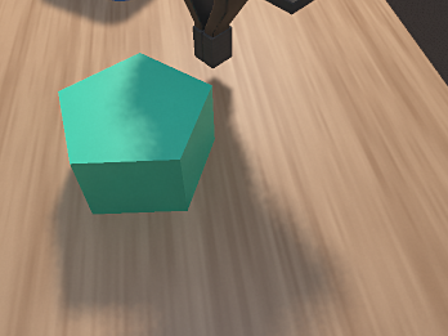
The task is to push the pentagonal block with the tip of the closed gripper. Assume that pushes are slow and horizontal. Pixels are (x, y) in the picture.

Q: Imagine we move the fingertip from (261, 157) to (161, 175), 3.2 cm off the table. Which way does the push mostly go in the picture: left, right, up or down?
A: left

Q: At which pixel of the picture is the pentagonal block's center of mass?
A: (139, 135)

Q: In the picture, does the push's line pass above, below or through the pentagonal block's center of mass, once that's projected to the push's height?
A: Below it

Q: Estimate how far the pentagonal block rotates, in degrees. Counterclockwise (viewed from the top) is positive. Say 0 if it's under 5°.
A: -23
